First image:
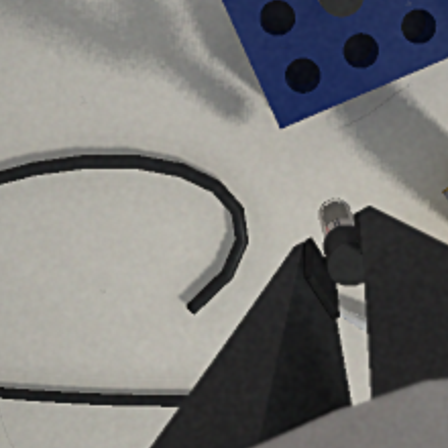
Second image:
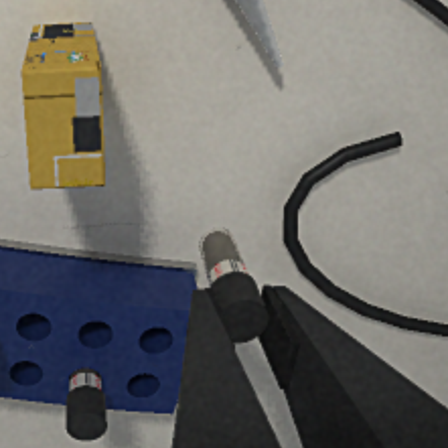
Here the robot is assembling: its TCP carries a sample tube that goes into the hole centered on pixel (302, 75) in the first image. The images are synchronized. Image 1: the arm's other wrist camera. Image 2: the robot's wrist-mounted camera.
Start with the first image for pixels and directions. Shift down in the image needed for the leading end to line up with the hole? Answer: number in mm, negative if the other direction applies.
-37.9

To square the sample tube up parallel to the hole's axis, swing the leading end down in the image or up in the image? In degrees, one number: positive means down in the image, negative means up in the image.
-1

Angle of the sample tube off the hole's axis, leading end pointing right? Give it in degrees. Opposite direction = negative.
-3

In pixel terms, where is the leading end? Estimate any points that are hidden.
(334, 213)

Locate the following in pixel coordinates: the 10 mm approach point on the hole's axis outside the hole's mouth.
(303, 81)

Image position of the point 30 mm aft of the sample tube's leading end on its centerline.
(348, 253)

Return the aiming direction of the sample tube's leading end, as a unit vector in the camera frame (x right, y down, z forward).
[-0.07, -0.23, 0.97]

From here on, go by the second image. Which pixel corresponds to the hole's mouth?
(155, 340)

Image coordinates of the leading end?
(216, 242)

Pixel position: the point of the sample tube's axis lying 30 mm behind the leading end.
(237, 305)

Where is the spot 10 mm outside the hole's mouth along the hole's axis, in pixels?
(159, 361)

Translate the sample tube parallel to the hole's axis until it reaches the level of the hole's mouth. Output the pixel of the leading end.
(210, 228)

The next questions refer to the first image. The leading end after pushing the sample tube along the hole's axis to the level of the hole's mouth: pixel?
(332, 204)

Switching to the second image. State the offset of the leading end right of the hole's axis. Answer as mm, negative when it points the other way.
23.0

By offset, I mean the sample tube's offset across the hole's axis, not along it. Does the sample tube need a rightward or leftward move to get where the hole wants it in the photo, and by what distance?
Leftward, 23.0 mm
